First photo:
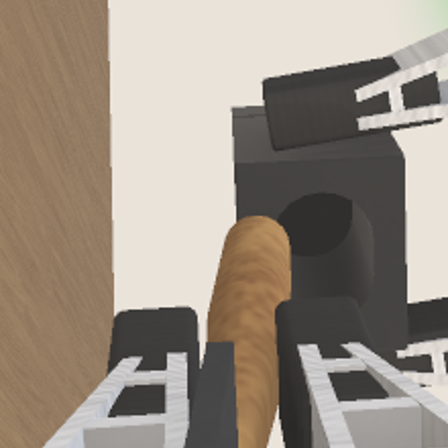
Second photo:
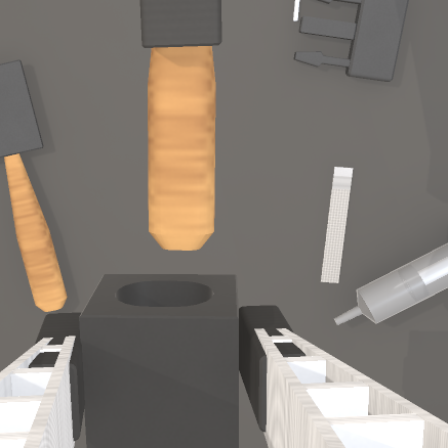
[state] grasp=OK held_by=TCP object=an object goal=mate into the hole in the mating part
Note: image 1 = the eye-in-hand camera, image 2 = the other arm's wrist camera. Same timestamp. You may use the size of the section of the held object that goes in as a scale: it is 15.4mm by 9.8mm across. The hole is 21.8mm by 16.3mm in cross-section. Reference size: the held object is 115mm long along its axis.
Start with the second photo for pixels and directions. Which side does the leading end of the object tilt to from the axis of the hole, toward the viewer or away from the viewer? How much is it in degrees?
toward, 4°

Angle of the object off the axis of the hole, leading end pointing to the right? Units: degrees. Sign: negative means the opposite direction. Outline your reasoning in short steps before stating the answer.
Leading end at (181, 247)
30 mm back along its center line: (181, 118)
If it were straight, that would be at (178, 118)
The difference has a component of 2.9 px to the right
At about 4.44 px/mm, that's 2.9 / 4.44 = 0.7 mm
Its tail end leans asin(0.7 / 30) = 1° that way, so its leading end points to the left
Final answer: -1

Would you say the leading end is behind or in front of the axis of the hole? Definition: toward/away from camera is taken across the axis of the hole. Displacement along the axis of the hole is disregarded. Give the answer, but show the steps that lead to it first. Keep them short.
The second photo: leading end at (181, 247), hole at (164, 293)
The first photo: leading end at (258, 257), hole at (322, 258)
Let g be the gap along the axis, d the offset away from the second photo's camera, and s the offset to the right in the second photo
s ≈ 4.1 mm
In the second photo it looks 10.5 mm out along the axis: 0.94 g + 0.35 d - 0.01 s = 10.5
In the first photo it looks -9.4 mm across the axis (right is positive): -0.99 d + 0.11 s = -9.4
Solving: g = 7.5 mm, d = 10.0 mm
Final answer: behind

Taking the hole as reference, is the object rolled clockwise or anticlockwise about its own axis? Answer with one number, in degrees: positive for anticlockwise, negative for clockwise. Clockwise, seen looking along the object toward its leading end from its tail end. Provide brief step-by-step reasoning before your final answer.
Across its leading end, its midline runs from (161, 247) to (200, 247)
Matched to the hole, that would run from (161, 247) to (200, 247)
So it's rolled about 0°
Final answer: 0

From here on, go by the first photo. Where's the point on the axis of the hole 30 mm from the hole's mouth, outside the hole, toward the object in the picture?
(339, 326)

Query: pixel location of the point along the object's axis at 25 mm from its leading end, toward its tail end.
(251, 312)

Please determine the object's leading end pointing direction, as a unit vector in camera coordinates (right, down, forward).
[0.04, -0.19, 0.98]

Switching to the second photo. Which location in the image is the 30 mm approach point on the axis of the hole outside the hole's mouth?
(160, 159)

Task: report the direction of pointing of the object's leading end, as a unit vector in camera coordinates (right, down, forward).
[0.00, 0.99, 0.16]

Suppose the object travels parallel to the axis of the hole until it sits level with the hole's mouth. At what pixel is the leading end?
(181, 278)

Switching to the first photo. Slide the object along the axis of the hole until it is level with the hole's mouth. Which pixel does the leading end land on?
(257, 242)
